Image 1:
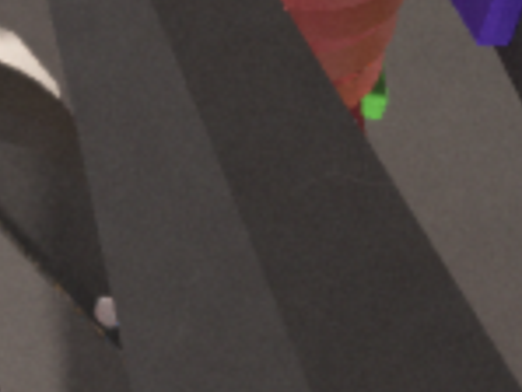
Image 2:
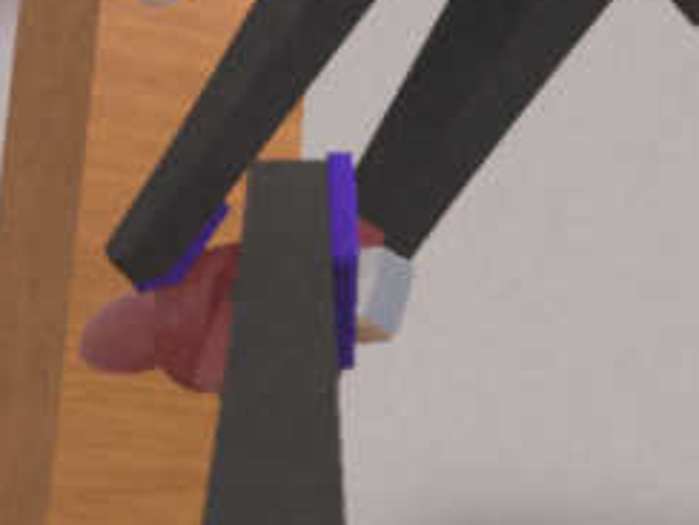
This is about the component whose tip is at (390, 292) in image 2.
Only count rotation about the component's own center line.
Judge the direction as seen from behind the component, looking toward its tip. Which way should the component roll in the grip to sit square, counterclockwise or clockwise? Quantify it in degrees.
16° counterclockwise

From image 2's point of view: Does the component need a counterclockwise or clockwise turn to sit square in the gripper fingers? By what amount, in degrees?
16° clockwise

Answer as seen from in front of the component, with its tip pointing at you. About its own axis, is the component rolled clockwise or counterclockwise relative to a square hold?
counterclockwise

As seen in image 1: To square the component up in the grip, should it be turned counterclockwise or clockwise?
counterclockwise
